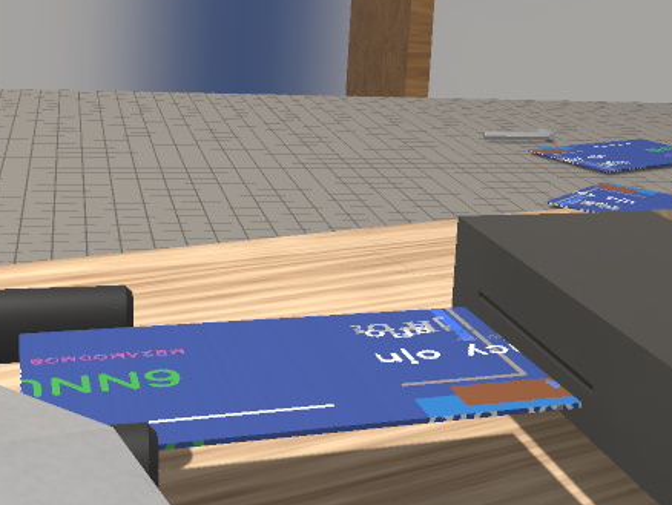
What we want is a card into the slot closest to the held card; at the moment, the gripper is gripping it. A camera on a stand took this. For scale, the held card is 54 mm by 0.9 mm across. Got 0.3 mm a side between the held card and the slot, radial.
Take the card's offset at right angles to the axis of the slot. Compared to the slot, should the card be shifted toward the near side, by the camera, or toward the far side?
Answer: Toward the far side, 8 mm.
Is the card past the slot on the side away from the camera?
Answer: No
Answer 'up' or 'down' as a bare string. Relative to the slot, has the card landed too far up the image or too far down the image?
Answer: down
